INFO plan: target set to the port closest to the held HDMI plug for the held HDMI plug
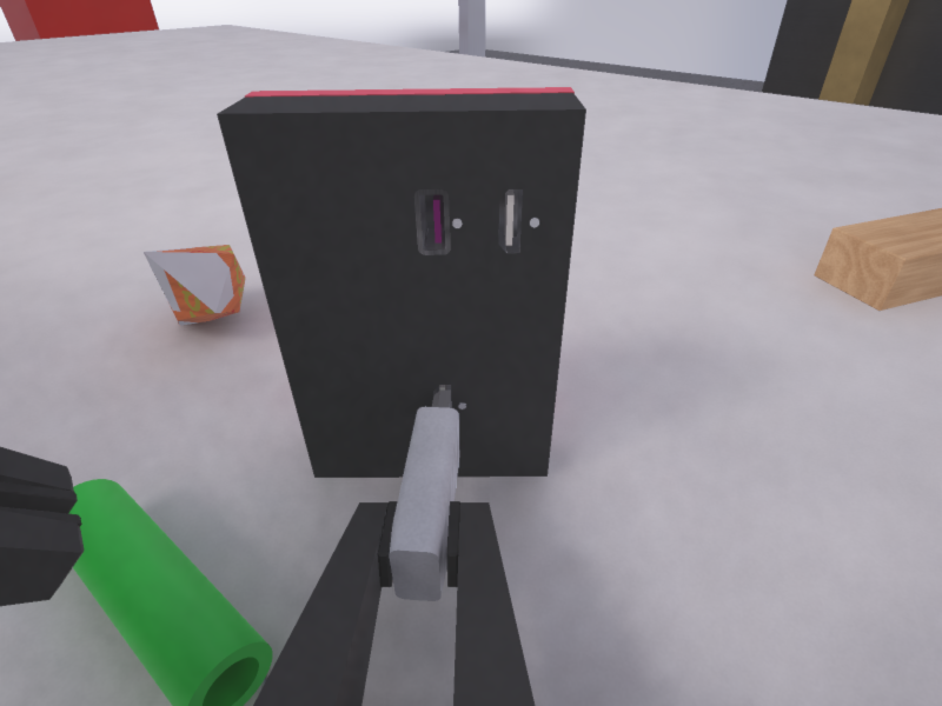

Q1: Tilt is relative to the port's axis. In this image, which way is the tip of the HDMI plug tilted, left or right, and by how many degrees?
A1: Right, 4 degrees
